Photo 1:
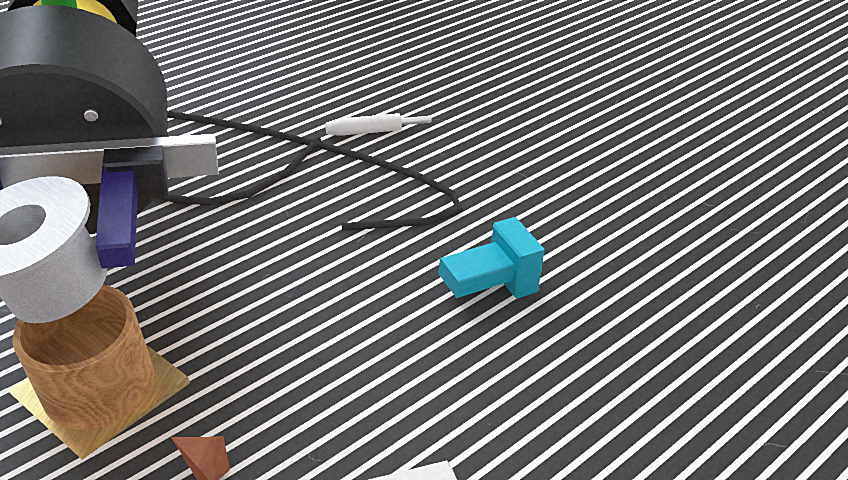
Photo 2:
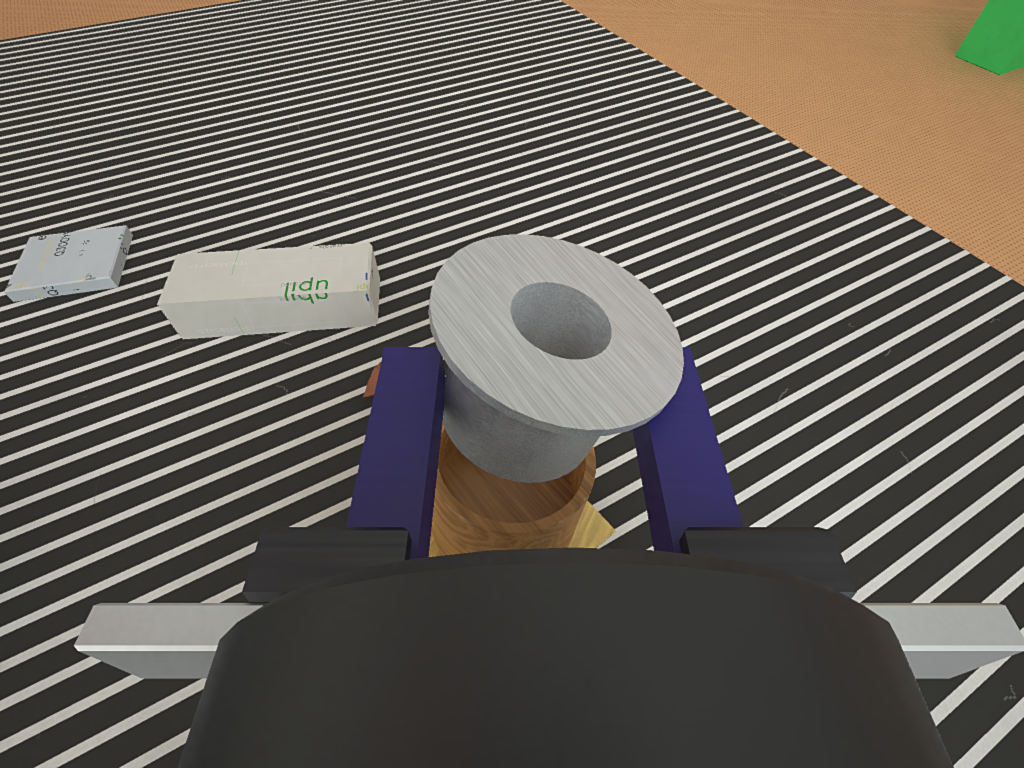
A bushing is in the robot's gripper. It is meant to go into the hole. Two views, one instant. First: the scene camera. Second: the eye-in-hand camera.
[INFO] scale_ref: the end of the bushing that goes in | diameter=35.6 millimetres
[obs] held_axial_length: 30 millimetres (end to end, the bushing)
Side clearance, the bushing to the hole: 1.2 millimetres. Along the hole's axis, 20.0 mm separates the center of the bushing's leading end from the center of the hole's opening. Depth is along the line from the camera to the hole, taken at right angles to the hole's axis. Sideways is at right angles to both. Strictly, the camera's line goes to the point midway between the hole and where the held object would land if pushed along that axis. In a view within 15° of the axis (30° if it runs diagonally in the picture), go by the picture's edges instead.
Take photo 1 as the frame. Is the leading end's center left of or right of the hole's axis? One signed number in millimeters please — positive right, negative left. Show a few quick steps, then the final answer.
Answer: Leading end at [58, 284], hole at [73, 324]
Gap along the axis ≈ 20.0 mm
Pushed straight in, it lands at [74, 322]
Its miss has a component of 1.5 px right
Scale that way ≈ 2.91 px/mm
Offset = 1.5 / 2.91 = 0.5 mm
=> 0.5

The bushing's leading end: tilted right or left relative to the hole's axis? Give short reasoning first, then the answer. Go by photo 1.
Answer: Leading end at [58, 284]
20 mm back along its center line: [31, 244]
If it were straight, that would be at [41, 243]
The difference has a component of 10.0 px left
At about 3.17 px/mm, that's 10.0 / 3.17 = 3.2 mm
Its back end leans asin(3.2 / 20) = 9° that way, so its leading end points right
=> Right

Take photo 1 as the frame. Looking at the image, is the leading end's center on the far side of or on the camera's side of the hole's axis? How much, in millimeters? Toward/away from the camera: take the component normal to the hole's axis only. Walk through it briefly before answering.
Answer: Photo 1: leading end at [58, 284], hole at [73, 324]
Photo 2: leading end at [519, 411], hole at [512, 453]
Let g be the gap along the axis, d the offset away from photo 1's camera, and s the offset to the right in photo 1
s ≈ 0.5 mm
In photo 1 it looks 15.3 mm out along the axis: 0.72 g + 0.7 d = 15.3
In photo 2 it looks 9.6 mm out along the axis: 0.54 g - 0.75 d - 0.37 s = 9.6
Solving: g = 20.0 mm, d = 1.3 mm
=> 1.3 mm to the far side

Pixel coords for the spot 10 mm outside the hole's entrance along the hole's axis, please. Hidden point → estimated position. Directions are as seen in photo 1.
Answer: [66, 306]

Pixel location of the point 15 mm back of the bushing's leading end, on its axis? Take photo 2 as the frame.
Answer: [538, 369]

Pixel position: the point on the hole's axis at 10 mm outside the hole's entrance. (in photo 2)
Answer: [515, 431]

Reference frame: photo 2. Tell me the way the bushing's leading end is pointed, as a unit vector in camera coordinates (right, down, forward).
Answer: [-0.25, 0.61, 0.76]

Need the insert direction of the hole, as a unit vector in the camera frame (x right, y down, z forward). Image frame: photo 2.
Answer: [-0.08, 0.64, 0.77]

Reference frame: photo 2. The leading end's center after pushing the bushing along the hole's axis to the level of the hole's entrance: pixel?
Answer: [511, 458]

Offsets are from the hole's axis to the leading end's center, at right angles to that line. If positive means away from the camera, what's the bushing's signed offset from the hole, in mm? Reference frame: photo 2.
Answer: -1.4 mm
